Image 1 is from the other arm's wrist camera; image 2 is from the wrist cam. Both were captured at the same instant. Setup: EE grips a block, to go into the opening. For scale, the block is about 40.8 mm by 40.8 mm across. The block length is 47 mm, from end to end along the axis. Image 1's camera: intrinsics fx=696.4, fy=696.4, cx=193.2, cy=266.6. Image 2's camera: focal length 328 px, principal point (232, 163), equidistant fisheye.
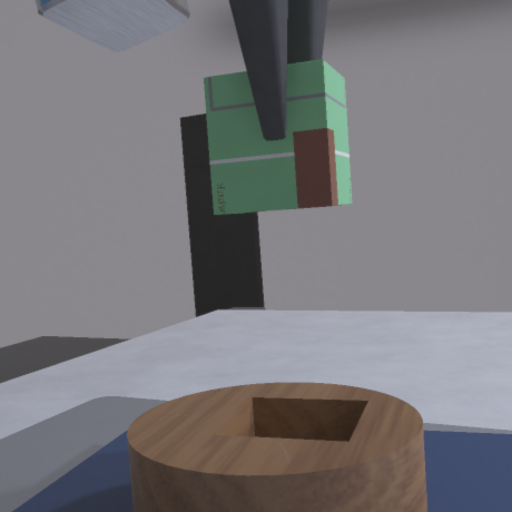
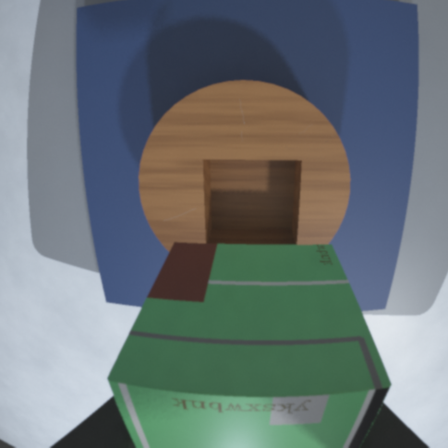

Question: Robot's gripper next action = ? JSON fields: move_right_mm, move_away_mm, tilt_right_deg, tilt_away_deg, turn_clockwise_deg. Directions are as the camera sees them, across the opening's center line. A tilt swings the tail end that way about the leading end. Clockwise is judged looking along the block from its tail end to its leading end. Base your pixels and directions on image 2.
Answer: {"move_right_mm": -0.9, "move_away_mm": -1.8, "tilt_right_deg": 0, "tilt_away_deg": 0, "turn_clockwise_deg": 0}

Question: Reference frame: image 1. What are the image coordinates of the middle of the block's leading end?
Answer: (286, 209)

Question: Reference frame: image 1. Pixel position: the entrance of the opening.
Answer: (294, 416)

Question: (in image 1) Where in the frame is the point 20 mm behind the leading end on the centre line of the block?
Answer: (282, 153)

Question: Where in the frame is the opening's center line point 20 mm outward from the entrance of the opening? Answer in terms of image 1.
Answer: (291, 363)

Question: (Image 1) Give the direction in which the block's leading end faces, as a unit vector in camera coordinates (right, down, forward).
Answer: [0.08, 0.99, 0.08]

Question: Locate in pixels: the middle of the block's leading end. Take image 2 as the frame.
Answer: (251, 306)

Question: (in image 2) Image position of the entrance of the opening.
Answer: (251, 206)

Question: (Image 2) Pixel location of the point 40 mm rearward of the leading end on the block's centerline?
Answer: (247, 427)

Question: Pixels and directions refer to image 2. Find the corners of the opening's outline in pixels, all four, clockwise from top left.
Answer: (202, 159), (301, 160), (296, 248), (206, 247)

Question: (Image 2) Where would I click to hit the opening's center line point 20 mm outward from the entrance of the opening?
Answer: (251, 222)

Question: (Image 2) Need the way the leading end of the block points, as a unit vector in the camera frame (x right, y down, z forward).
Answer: [0.06, -0.23, 0.97]

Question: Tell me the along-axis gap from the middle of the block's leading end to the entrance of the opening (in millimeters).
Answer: 76.6 mm

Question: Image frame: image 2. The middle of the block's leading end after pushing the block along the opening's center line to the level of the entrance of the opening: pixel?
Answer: (253, 209)

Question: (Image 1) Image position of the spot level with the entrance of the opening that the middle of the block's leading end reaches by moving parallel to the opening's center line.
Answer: (300, 416)

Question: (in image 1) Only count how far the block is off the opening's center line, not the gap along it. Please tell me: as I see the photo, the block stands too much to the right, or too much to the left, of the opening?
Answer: Too much to the right

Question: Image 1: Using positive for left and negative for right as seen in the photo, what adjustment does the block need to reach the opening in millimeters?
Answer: +2.0 mm
